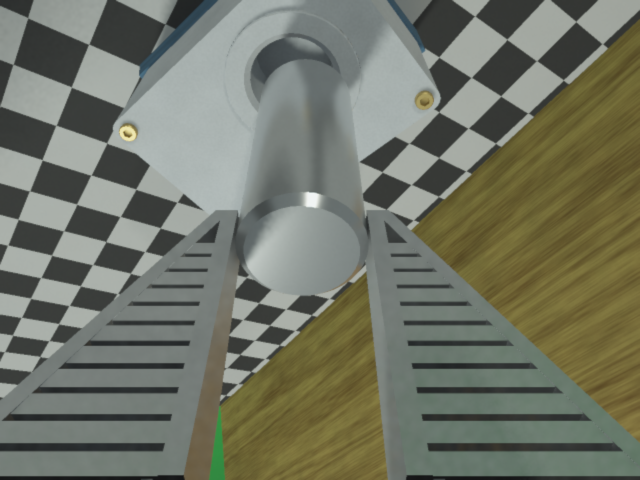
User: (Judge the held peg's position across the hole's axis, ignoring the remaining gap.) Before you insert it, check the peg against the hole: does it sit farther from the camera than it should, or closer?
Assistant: Farther
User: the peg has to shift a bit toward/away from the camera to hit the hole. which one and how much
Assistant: toward, 1.0 mm
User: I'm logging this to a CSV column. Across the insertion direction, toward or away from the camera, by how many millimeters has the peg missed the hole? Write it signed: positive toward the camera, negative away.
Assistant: -1.0
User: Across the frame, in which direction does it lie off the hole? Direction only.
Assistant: right
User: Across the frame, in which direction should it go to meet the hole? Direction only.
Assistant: left
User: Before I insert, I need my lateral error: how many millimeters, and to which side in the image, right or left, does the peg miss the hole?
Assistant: 4.7 mm, right
